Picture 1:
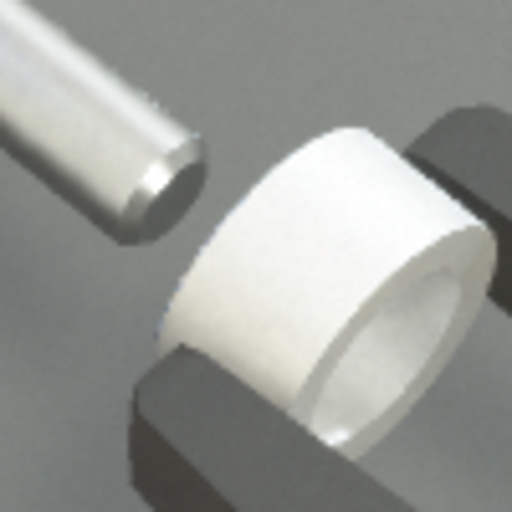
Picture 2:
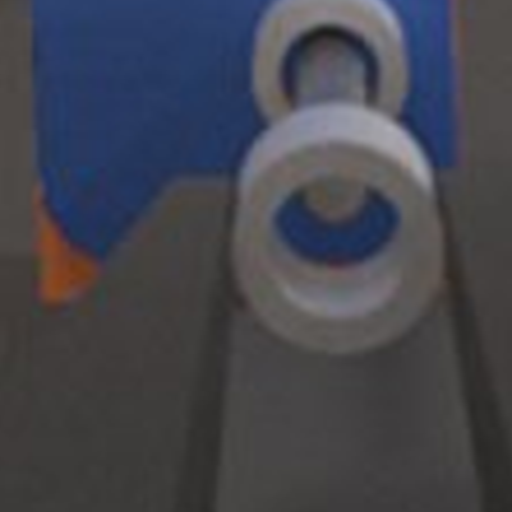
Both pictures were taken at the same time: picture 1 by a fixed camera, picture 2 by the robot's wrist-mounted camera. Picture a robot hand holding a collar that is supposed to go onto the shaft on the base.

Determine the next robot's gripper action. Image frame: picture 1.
It's lined up and straight, so push it straight on.
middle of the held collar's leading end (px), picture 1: (262, 257)
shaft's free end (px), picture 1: (172, 202)
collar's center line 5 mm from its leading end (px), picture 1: (326, 309)
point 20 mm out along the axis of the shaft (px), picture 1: (429, 410)
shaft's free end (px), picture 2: (334, 190)
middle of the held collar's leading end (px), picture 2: (336, 203)
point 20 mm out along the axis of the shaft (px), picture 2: (338, 281)
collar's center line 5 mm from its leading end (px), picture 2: (336, 225)
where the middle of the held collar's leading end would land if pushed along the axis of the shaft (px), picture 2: (334, 175)
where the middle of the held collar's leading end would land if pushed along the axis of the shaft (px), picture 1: (175, 187)

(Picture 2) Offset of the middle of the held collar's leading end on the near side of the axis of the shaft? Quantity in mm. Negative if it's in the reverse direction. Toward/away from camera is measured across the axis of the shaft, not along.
1.4

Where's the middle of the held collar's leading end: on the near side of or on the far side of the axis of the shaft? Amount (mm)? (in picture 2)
1.4 mm to the near side
